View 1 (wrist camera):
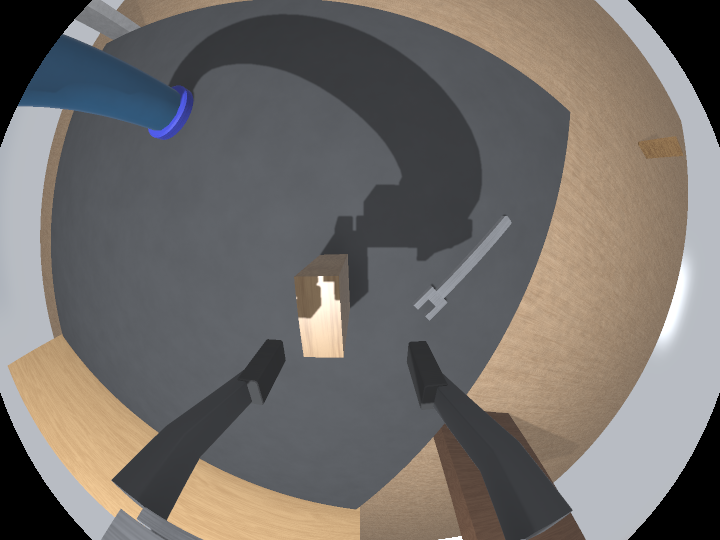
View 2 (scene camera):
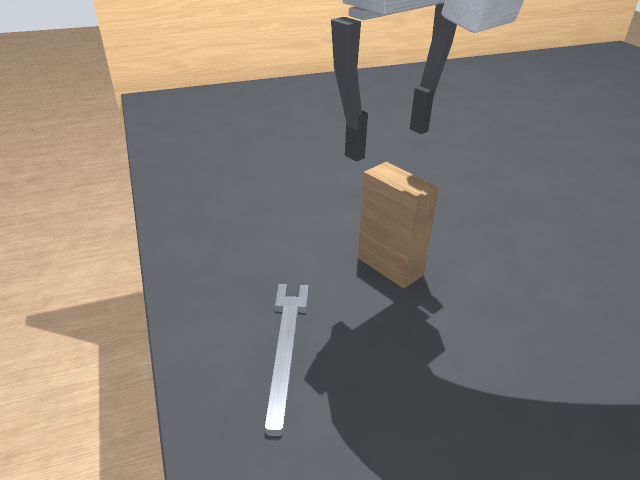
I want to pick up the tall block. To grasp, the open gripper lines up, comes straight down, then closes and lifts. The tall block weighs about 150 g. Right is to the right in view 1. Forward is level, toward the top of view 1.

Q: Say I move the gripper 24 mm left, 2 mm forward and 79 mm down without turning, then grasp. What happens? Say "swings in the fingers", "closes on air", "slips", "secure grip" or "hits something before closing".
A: secure grip
